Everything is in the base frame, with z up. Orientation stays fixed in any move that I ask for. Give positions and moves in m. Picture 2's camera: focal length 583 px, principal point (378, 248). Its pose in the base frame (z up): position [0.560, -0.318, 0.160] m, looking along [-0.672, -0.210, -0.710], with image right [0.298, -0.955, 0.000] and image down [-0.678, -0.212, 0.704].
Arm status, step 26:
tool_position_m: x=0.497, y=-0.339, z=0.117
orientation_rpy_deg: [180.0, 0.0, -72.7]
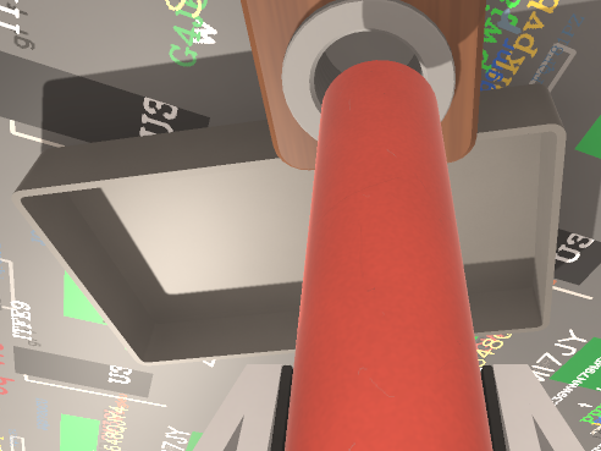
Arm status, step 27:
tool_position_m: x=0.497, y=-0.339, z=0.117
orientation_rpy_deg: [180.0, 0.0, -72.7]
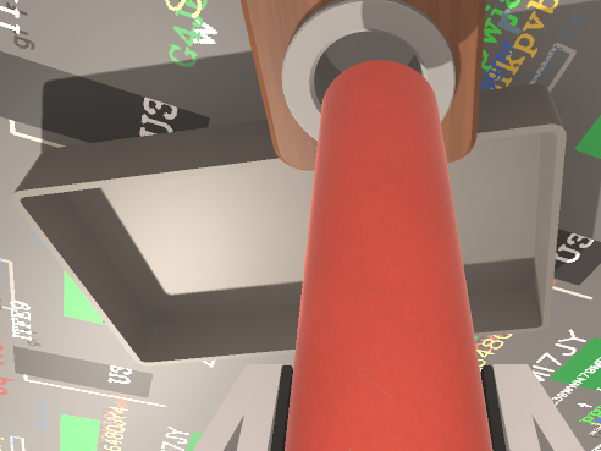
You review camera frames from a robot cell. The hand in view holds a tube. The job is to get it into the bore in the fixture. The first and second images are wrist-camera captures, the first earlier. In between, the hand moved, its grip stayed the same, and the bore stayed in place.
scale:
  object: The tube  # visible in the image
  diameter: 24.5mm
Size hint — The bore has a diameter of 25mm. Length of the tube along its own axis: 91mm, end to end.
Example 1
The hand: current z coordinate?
0.117

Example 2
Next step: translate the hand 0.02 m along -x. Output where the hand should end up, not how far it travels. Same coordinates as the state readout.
x=0.477, y=-0.339, z=0.117
